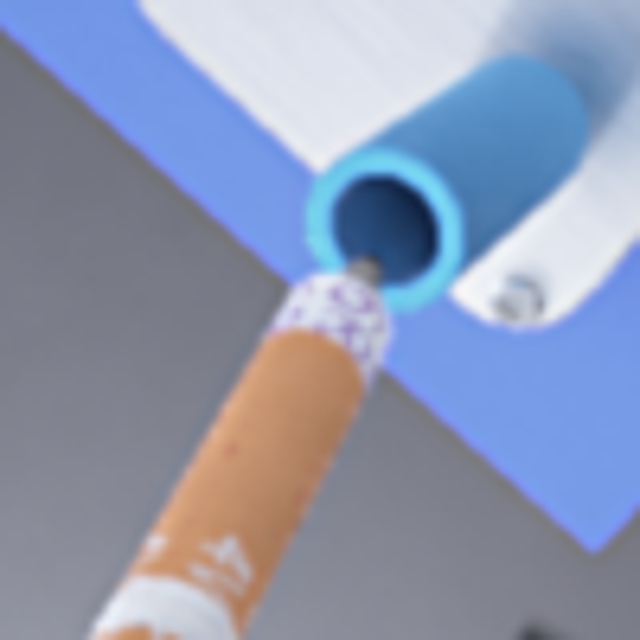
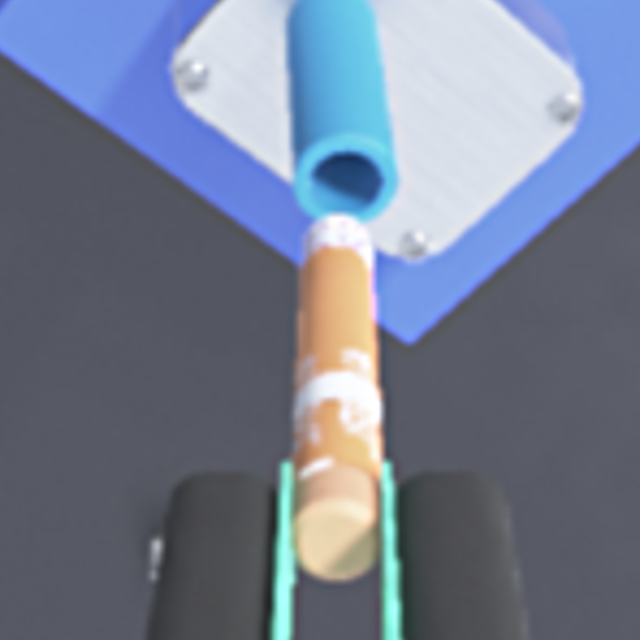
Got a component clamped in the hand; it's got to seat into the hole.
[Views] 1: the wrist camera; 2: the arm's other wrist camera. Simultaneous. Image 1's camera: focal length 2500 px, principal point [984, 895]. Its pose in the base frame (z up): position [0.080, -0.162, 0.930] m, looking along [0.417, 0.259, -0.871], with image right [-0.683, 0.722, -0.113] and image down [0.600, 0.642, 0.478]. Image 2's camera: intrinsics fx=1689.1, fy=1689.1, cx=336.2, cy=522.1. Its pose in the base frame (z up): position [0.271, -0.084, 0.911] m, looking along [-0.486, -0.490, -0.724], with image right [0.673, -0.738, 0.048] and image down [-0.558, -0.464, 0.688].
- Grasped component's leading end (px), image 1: [374, 259]
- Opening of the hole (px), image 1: [385, 230]
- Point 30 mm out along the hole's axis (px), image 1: [271, 318]
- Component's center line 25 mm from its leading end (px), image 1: [299, 396]
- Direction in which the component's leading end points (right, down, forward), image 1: [0.07, -0.65, 0.75]
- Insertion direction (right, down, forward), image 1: [0.11, -0.48, 0.87]
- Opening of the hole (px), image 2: [346, 183]
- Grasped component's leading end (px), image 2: [336, 215]
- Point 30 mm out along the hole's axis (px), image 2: [357, 306]
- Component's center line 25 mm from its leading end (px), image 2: [336, 287]
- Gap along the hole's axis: 9 mm
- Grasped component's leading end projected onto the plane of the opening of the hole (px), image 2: [333, 181]
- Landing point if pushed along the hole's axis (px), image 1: [404, 235]
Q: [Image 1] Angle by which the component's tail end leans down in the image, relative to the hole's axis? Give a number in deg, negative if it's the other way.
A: 12
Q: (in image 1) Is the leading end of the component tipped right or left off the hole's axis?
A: Left
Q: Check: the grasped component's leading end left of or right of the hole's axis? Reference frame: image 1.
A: Right
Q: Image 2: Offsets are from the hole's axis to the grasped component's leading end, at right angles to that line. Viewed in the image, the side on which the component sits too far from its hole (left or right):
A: Left
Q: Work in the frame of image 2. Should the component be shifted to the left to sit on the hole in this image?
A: No
